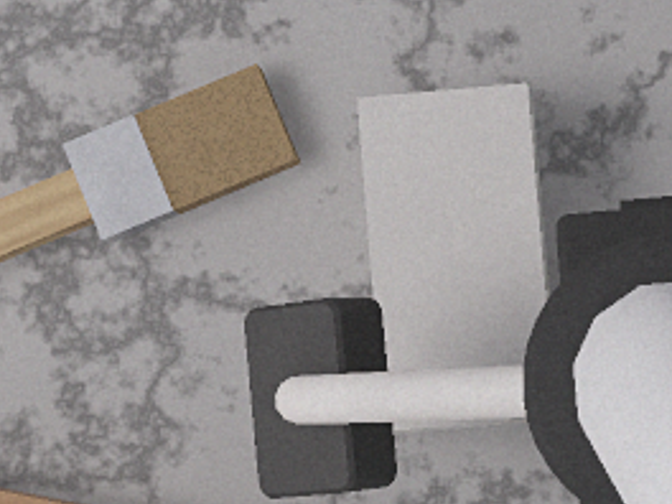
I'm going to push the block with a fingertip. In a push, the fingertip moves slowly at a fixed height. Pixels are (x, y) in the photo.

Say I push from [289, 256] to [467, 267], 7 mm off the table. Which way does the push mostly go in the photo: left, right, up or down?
right

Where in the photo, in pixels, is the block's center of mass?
[460, 261]

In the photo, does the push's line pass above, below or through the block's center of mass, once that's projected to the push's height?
Through it

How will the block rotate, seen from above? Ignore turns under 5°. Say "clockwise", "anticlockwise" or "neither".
neither
